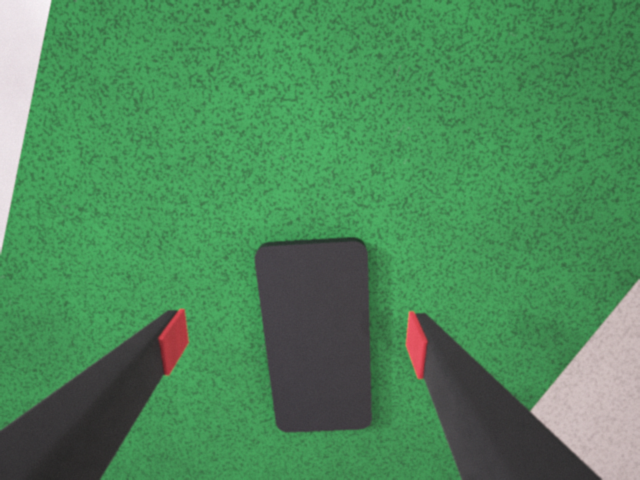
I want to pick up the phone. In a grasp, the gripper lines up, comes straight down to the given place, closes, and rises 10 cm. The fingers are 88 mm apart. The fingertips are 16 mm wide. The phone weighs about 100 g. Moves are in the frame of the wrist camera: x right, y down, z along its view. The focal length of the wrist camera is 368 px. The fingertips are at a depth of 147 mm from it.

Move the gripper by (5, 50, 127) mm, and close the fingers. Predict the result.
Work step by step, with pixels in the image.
Open fingertips: (255, 353) and (373, 355)
Their height above the table: 16 mm
Way in: clear.
Between the pads: nothing. They close 6 mm short of it.
Answer: The fingers miss it, and close on air.

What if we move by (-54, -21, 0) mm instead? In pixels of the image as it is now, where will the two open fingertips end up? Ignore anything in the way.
(52, 274) and (272, 276)

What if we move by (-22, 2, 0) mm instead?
(131, 331) and (351, 333)

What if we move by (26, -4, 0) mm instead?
(251, 316) and (471, 319)

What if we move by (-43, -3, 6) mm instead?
(91, 314) and (301, 316)
